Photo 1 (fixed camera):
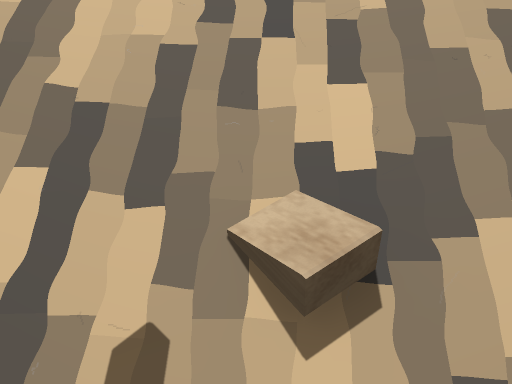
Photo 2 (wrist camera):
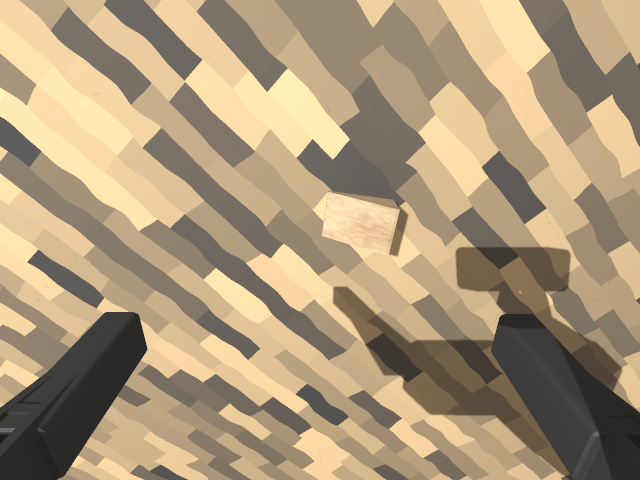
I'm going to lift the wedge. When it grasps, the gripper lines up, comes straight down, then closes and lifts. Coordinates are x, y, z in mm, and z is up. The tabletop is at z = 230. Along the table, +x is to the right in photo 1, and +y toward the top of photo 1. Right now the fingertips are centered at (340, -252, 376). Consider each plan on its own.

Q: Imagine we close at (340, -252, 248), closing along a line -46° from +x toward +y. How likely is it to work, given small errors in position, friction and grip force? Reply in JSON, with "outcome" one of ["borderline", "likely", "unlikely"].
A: {"outcome": "unlikely"}

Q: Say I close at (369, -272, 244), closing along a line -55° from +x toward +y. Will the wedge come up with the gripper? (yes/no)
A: no

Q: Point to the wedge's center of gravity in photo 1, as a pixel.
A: (310, 248)

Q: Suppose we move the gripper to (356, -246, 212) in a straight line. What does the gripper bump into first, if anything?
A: The table
